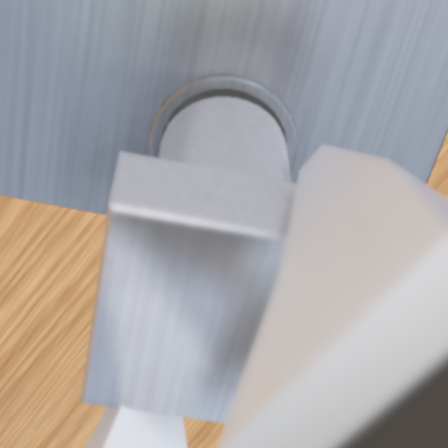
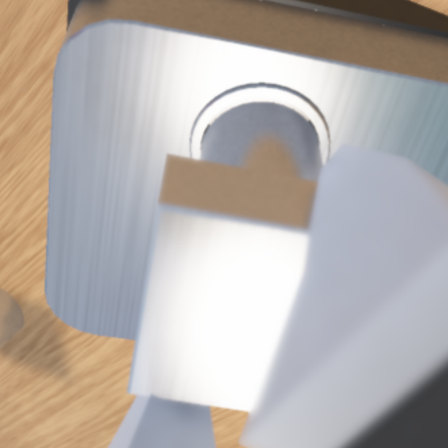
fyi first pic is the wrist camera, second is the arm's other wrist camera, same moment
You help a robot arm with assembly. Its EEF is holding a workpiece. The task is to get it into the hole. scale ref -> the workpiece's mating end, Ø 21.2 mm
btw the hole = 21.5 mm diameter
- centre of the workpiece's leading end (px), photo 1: (223, 155)
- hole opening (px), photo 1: (223, 149)
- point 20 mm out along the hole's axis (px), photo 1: (222, 205)
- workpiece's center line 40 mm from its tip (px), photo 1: (223, 309)
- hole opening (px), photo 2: (260, 150)
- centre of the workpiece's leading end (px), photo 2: (260, 156)
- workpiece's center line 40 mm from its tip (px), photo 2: (264, 304)
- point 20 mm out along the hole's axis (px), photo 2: (262, 220)
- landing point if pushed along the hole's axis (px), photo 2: (260, 149)
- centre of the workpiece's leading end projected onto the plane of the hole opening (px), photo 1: (223, 149)
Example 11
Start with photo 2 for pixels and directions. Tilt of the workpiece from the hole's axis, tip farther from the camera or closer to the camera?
farther
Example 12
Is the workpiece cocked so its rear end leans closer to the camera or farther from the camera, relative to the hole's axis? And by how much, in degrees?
closer, 4.5°
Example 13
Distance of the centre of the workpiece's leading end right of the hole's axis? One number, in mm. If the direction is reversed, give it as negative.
0.0
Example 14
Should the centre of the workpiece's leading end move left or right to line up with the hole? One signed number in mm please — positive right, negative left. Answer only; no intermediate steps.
0.0
